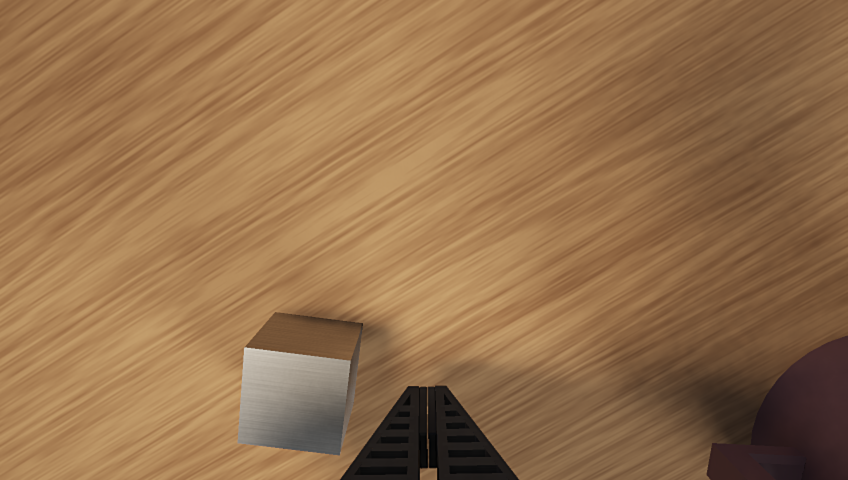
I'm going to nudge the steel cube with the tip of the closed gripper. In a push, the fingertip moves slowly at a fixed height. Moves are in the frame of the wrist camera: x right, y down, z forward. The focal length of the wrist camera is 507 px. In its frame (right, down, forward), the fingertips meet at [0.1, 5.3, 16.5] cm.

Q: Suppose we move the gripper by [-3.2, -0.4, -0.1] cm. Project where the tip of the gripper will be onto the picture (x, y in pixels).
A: [328, 390]

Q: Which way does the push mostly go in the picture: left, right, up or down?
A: left

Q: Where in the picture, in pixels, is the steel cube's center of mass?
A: [305, 378]

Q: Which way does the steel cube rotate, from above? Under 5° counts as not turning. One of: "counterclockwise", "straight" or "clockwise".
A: straight
